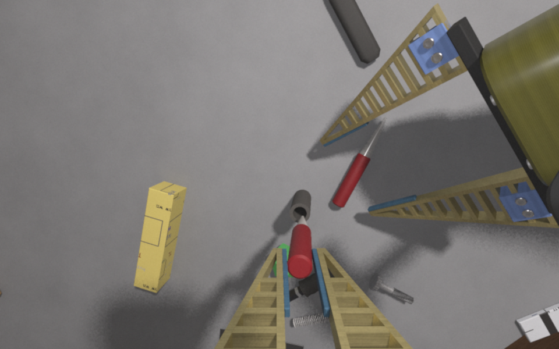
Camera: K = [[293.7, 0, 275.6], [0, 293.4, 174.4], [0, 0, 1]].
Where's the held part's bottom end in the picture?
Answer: (302, 216)

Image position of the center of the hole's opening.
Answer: (299, 213)

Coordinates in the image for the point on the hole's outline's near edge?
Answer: (300, 206)

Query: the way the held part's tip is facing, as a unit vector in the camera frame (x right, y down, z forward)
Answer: [0.11, -0.14, 0.98]

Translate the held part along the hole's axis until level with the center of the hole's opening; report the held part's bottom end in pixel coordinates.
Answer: (303, 212)

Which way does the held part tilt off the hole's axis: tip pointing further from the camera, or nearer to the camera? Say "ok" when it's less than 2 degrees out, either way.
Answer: Further

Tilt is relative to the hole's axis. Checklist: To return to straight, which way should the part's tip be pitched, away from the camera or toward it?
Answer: The tip should be pitched 4° toward the camera.
